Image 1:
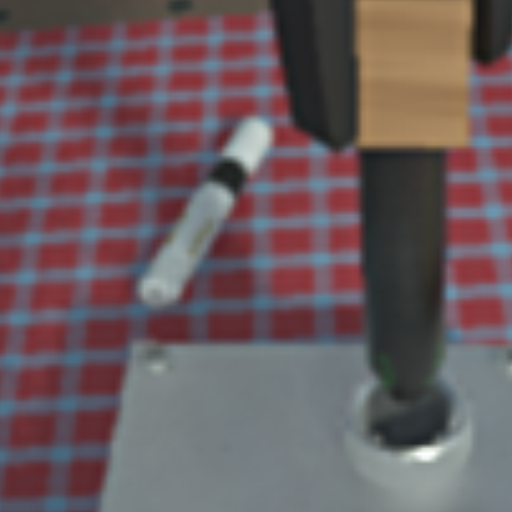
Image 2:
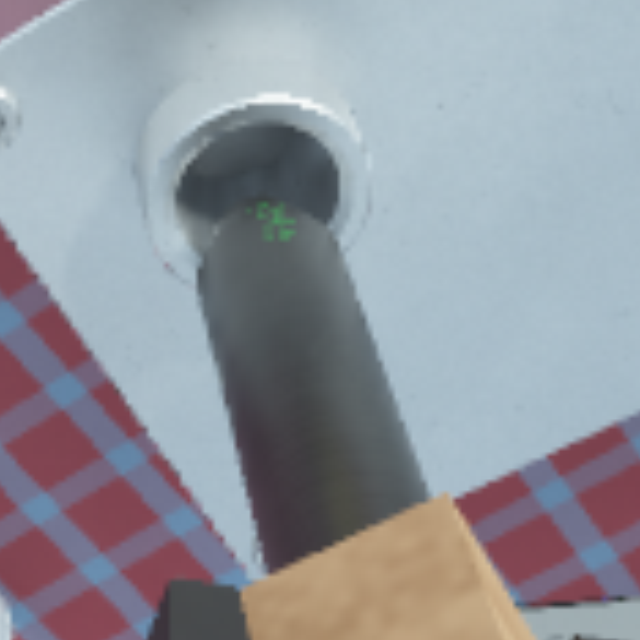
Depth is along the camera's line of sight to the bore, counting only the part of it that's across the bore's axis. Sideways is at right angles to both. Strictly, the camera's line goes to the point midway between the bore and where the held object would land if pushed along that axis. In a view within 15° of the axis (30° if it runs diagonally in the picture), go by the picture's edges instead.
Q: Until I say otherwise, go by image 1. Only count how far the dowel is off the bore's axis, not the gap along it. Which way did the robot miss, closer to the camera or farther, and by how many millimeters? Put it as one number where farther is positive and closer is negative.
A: +1 mm
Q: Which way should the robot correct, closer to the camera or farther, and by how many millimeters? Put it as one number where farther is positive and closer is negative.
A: -1 mm
